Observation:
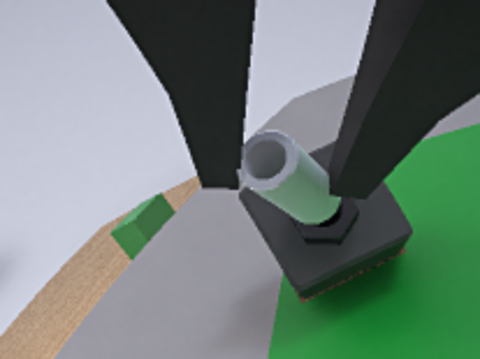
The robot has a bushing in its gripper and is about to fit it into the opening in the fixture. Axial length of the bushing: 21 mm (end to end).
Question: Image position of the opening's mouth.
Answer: [322, 209]
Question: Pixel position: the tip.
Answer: [313, 198]
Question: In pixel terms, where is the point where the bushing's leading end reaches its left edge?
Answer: [287, 200]
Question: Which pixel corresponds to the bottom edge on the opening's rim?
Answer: [323, 227]
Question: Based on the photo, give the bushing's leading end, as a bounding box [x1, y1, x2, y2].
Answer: [287, 173, 340, 223]
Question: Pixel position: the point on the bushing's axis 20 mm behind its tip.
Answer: [268, 161]
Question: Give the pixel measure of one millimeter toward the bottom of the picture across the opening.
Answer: 3.2
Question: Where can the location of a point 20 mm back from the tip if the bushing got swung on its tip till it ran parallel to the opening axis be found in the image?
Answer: [306, 164]
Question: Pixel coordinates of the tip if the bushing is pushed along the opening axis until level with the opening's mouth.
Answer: [321, 244]
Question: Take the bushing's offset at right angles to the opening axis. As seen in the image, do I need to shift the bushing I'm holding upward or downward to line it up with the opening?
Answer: upward
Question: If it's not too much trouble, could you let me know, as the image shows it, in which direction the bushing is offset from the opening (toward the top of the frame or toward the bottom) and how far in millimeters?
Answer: Toward the bottom of the frame, 10.8 mm
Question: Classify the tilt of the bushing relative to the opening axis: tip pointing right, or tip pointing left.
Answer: right
